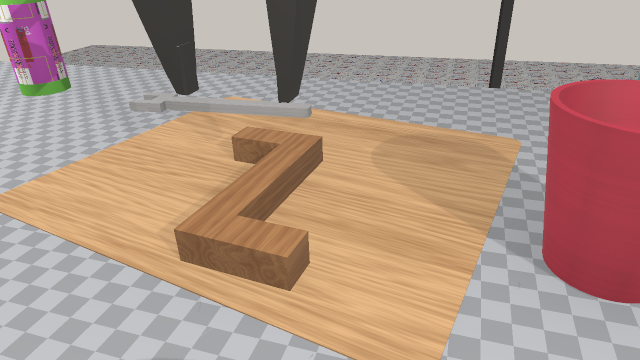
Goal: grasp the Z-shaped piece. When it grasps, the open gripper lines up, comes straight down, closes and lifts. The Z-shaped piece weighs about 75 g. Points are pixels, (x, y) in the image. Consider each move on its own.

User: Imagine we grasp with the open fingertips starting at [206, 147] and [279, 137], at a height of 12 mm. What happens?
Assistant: It slips out as the fingers close.

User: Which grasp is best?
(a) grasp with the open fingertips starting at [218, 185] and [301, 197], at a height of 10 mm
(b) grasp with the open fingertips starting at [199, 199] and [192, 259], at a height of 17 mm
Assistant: (a)

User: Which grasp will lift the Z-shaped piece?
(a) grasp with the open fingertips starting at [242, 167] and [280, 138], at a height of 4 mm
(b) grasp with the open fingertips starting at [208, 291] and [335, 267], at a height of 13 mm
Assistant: (a)

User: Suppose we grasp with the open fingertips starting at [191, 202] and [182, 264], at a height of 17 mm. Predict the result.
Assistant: A finger catches its edge, and pushes it aside.

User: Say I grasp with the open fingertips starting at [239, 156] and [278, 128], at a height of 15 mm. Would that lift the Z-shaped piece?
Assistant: Yes

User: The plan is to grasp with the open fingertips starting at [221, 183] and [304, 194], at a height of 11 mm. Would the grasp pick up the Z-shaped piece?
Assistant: Yes.

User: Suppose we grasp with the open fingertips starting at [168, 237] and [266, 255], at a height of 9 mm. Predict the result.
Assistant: A finger hits the Z-shaped piece on the way in.

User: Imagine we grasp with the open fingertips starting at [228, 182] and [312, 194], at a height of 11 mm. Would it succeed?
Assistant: Yes.

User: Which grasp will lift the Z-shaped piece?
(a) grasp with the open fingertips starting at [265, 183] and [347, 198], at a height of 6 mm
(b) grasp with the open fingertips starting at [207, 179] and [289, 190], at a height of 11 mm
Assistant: (b)
